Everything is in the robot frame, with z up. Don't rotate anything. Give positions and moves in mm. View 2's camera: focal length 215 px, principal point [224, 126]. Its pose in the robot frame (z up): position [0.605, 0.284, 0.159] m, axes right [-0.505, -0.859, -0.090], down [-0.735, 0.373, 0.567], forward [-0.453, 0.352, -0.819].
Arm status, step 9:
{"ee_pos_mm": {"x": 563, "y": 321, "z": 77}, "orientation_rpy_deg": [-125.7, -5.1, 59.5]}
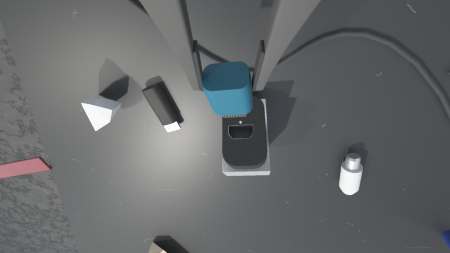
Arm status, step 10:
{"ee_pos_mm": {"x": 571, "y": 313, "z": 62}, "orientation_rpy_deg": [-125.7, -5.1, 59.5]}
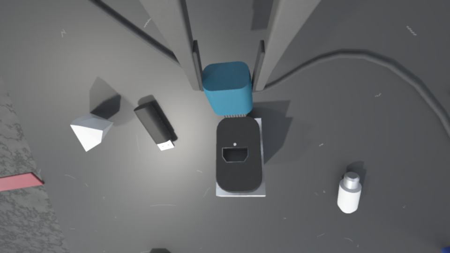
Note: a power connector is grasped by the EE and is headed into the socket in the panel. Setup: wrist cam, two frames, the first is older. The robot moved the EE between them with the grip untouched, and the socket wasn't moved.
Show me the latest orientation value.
[-125.7, -5.1, 59.5]
